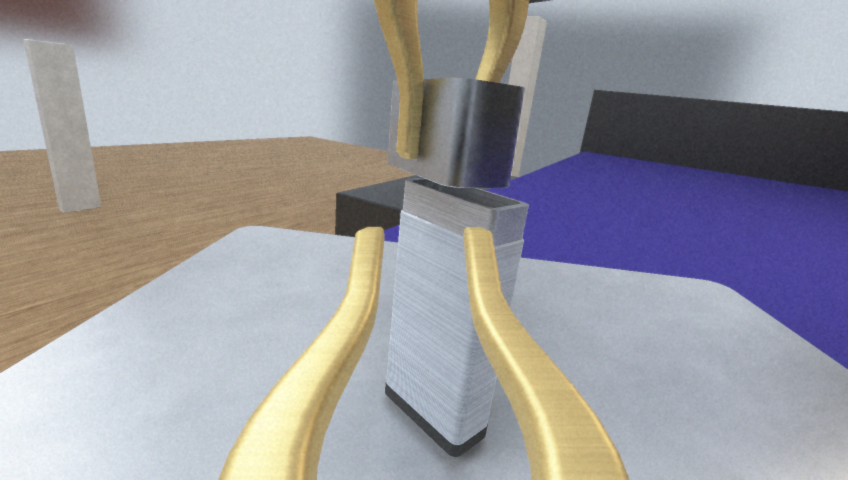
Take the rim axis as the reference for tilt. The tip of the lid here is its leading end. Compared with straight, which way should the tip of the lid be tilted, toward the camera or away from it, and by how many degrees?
Away from the camera, 3°

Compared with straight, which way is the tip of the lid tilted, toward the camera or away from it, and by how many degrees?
Toward the camera, 3°

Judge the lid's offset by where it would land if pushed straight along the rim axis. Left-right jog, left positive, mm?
-8 mm

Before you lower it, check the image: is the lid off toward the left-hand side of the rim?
Yes

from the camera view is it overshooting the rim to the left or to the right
to the left
